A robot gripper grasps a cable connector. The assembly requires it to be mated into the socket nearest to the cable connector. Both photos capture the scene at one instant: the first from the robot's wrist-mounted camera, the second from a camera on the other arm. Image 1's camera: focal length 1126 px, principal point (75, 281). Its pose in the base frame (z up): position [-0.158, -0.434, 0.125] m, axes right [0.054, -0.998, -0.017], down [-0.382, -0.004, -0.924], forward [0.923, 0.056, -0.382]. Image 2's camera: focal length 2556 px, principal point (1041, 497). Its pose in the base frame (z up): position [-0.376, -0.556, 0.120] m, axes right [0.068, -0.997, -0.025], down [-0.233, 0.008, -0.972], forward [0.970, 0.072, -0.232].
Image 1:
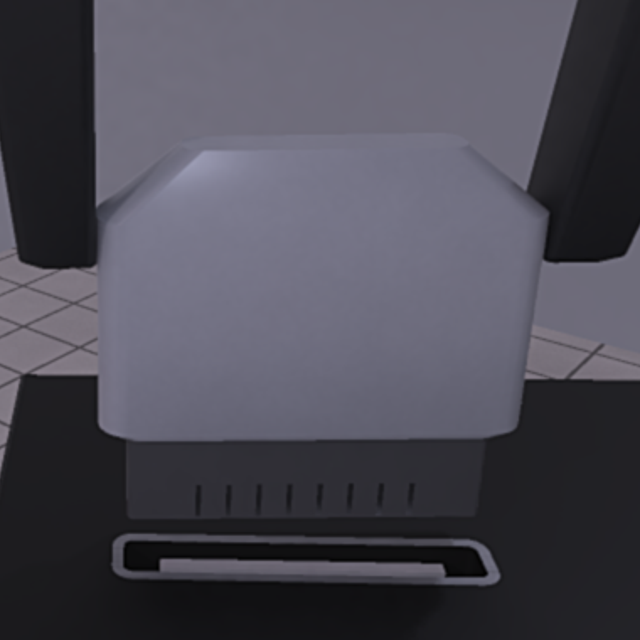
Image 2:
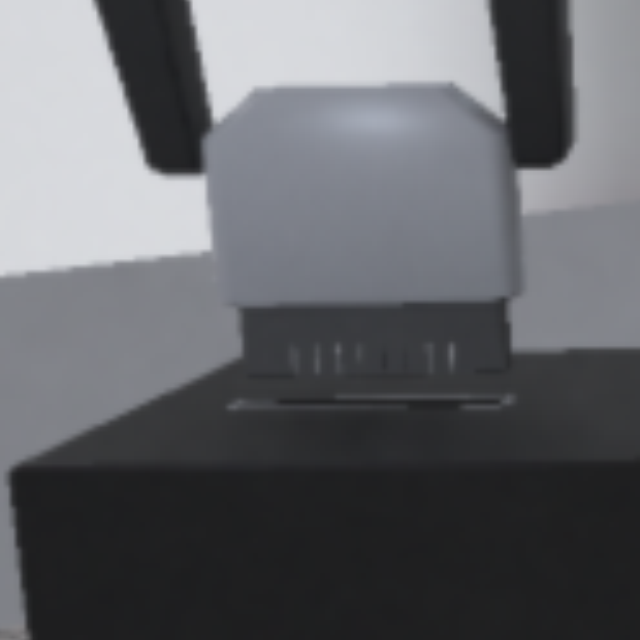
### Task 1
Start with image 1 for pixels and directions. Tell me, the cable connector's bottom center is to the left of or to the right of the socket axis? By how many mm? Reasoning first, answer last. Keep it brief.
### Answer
Bottom at (298, 506), socket at (301, 558)
Gap along the axis ≈ 3.1 mm
Pushed straight in, it lands at (296, 533)
Its miss has a component of 6.5 px to the left
Scale that way ≈ 10.66 px/mm
Offset = 6.5 / 10.66 = 0.6 mm
Final answer: Left, 0.6 mm
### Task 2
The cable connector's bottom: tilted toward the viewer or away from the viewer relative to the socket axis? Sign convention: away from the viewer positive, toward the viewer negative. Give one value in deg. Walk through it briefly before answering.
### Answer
Bottom at (298, 506)
30 mm back along its center line: (318, 212)
If it were straight, that would be at (318, 212)
The difference has a component of 0.0 px toward the viewer
At about 3.72 px/mm, that's 0.0 / 3.72 = 0.0 mm
Its top leans asin(0.0 / 30) = 0° that way
Final answer: 0
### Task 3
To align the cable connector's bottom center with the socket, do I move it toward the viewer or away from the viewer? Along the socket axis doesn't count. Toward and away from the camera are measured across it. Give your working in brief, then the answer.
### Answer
Image 1: bottom at (298, 506), socket at (301, 558)
Image 2: bottom at (379, 373), socket at (370, 403)
Let g be the gap along the axis, d the offset away from image 1's camera, and s the offset to the right in image 1
s ≈ -0.6 mm
In image 1 it looks 4.9 mm out along the axis: 0.81 g + 0.58 d = 4.9
In image 2 it looks 3.7 mm out along the axis: 0.98 g + 0.16 d - 0.09 s = 3.7
Solving: g = 3.0 mm, d = 4.2 mm
Final answer: Toward
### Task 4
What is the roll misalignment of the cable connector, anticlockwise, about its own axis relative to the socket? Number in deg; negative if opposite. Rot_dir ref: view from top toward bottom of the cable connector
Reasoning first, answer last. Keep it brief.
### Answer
Across its bottom, its midline runs from (127, 507) to (471, 505)
Matched to the socket, that would run from (127, 503) to (473, 509)
So it's rolled about 2° anticlockwise
Final answer: 2
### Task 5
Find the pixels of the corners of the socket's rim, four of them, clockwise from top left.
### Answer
(123, 540), (475, 546), (490, 578), (122, 571)
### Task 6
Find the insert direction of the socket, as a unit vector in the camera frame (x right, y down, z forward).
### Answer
[0.02, 0.92, 0.38]
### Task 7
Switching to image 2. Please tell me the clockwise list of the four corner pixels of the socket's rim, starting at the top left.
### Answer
(232, 408), (246, 400), (508, 398), (497, 405)
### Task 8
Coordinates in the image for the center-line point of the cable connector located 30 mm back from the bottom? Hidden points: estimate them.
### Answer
(359, 136)
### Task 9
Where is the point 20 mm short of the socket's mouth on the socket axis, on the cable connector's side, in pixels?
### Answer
(356, 245)
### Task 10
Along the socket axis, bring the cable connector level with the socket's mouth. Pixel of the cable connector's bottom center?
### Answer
(381, 397)
